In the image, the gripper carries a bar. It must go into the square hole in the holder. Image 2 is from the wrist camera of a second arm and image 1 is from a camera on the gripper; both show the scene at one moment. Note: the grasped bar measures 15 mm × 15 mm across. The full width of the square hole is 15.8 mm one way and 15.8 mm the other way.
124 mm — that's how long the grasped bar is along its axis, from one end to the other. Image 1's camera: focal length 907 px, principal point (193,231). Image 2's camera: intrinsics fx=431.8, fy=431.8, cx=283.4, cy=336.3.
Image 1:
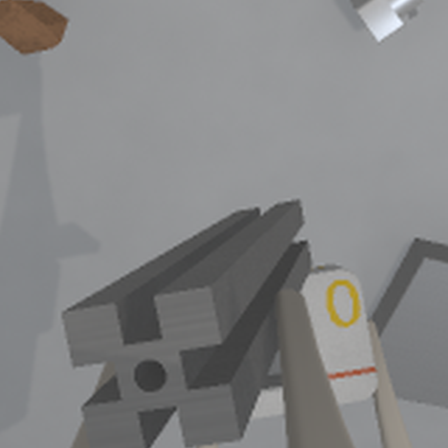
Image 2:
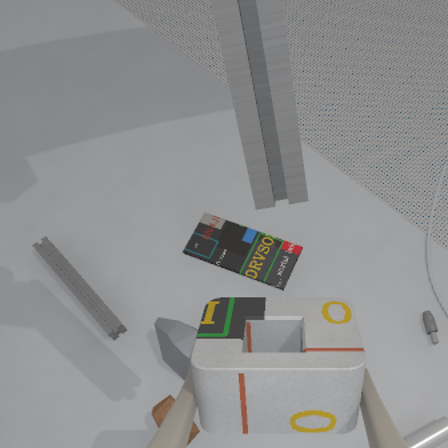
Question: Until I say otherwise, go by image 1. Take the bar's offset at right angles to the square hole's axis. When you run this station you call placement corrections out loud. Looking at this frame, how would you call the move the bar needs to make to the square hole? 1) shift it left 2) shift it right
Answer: 2

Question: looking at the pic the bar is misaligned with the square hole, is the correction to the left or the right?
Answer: to the right

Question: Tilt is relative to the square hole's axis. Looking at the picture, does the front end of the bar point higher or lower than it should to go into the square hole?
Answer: higher

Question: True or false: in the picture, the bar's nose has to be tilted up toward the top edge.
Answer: False

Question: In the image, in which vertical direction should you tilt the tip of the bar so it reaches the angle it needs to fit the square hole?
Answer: Down

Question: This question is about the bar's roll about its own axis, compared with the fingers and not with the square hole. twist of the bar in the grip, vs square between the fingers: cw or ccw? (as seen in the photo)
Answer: ccw

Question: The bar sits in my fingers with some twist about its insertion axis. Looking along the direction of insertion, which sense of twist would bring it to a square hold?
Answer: Clockwise

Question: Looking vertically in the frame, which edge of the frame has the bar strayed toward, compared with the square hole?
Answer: The top edge

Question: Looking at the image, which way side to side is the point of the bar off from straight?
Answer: Right

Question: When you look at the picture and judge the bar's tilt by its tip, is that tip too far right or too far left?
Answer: The tip is too far right.
